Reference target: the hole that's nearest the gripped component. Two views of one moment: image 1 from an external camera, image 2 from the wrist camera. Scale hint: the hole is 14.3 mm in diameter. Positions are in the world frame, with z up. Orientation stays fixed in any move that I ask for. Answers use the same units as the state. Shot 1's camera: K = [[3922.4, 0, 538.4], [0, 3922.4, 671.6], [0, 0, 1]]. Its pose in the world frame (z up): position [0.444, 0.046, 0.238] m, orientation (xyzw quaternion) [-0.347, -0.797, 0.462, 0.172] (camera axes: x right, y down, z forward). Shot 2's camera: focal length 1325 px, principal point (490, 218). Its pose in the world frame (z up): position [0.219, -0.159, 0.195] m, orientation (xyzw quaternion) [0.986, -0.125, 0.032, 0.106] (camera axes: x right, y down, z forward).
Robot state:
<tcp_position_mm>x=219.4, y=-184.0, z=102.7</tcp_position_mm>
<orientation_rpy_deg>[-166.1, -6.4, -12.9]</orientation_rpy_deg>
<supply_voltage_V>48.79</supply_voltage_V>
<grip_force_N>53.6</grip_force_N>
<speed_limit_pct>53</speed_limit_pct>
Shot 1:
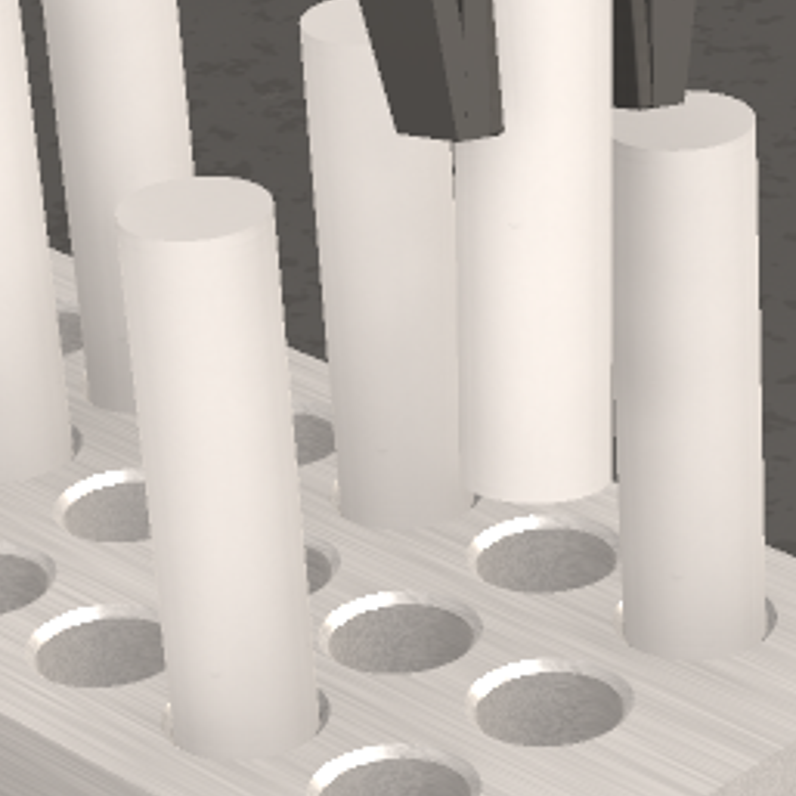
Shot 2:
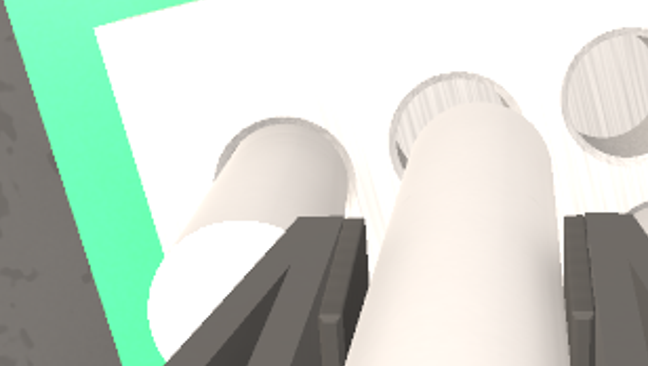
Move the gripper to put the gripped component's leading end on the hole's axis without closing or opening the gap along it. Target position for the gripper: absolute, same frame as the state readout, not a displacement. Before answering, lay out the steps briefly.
Now at x=219.4, y=-184.0, z=102.7
Move by x=-0.6, y=-0.5, z=0.0
x: 219.4 - 0.6 = 218.8
y: -184.0 - 0.5 = -184.5
z: 102.7 + 0.0 = 102.7
Answer: x=218.8, y=-184.5, z=102.7
